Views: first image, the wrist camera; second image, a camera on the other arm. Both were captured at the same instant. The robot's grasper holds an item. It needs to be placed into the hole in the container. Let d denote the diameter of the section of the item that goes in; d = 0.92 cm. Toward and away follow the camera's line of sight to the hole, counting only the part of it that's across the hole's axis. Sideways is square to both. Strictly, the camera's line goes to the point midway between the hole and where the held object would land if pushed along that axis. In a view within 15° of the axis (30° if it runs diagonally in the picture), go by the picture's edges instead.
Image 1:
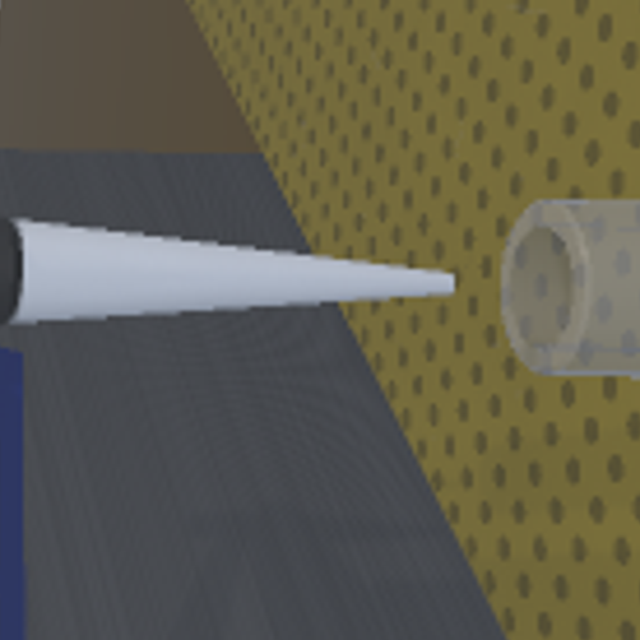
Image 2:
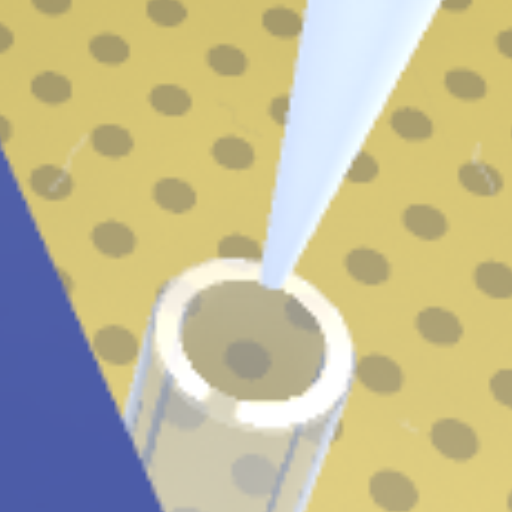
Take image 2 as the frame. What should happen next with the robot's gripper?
It's lined up and straight, so slide it straight in.

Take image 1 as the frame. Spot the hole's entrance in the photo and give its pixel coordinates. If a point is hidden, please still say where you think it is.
[539, 287]

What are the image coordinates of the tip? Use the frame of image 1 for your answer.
[450, 283]

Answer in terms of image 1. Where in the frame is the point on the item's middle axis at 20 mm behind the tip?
[225, 277]

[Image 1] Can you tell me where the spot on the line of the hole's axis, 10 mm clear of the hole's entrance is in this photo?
[426, 284]

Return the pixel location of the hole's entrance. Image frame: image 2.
[252, 340]

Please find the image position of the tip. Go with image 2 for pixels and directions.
[272, 279]

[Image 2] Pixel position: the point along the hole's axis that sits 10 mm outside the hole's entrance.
[277, 263]

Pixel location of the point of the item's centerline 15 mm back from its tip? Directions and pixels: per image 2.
[316, 154]

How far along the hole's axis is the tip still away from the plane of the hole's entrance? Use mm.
8 mm

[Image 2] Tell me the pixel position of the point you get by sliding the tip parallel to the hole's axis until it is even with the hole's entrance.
[253, 338]

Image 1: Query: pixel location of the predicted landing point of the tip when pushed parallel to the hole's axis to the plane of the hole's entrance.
[540, 285]
